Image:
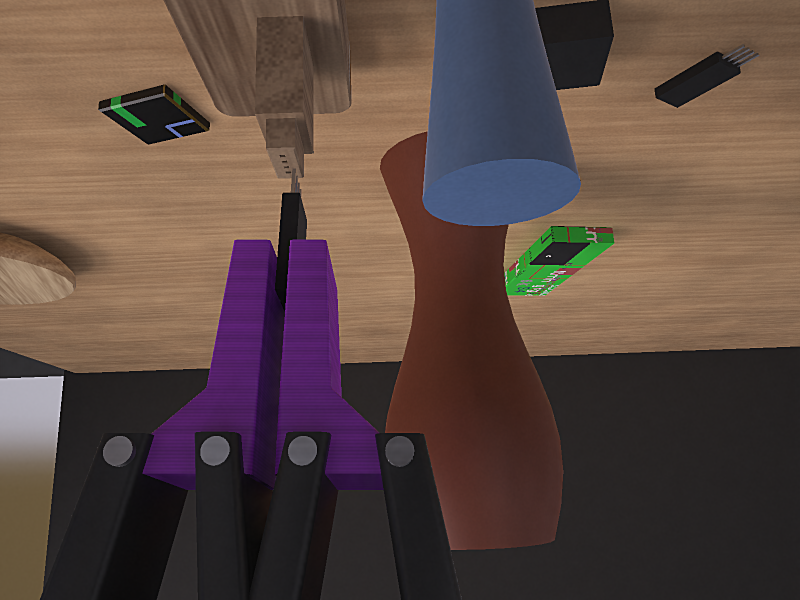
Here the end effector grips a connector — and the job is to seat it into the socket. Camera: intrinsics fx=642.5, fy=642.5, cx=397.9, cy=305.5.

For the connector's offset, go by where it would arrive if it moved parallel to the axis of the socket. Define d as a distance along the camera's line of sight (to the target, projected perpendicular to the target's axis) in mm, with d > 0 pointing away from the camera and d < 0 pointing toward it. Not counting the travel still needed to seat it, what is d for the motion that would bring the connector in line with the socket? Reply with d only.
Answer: 4.7
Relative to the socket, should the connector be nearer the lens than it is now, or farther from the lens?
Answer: Farther
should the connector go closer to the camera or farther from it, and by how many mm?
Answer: farther from the camera, 4.7 mm
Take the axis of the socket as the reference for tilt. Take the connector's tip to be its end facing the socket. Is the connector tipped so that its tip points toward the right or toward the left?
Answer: Its tip points toward the right.
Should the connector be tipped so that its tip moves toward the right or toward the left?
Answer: Its tip should move toward the left.
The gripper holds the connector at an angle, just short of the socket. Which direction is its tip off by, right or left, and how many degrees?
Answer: Right, 3.3 degrees
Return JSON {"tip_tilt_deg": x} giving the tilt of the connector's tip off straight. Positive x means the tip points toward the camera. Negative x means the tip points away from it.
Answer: {"tip_tilt_deg": -6.6}
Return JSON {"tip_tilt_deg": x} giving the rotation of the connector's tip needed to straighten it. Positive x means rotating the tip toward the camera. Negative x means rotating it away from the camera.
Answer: {"tip_tilt_deg": 6.6}
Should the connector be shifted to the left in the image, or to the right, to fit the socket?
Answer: It should be shifted to the left.
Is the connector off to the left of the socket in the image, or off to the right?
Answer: It's off to the right.
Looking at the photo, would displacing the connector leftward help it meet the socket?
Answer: Yes
